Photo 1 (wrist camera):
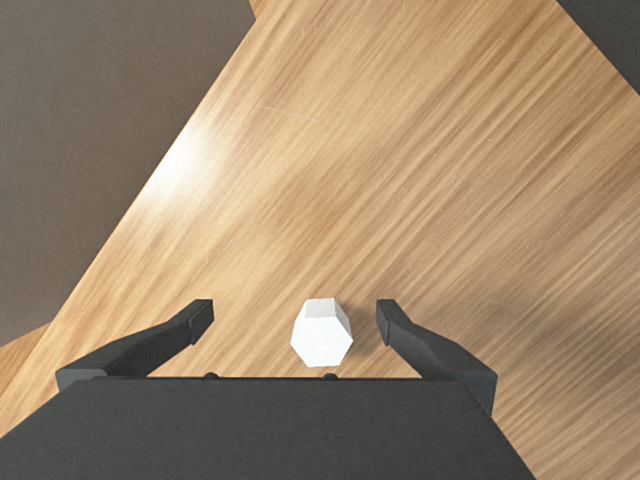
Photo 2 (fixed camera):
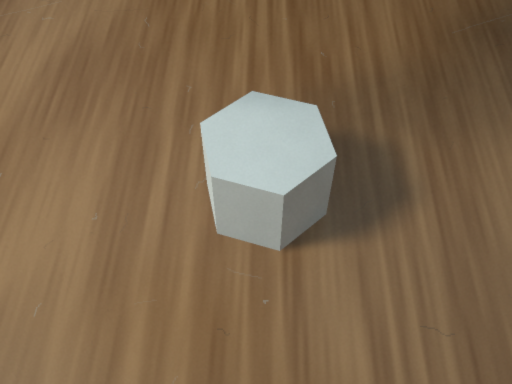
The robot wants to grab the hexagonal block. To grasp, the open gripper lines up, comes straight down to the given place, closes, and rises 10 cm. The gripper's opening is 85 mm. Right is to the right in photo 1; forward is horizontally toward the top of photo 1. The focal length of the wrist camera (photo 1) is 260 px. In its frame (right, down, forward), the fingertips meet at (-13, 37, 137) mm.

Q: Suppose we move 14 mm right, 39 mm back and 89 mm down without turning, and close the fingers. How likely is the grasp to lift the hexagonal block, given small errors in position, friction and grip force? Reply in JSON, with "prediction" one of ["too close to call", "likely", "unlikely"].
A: {"prediction": "too close to call"}

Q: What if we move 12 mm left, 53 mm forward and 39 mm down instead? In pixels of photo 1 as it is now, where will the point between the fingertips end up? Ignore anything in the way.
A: (280, 202)

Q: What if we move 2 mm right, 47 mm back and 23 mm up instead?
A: (295, 424)
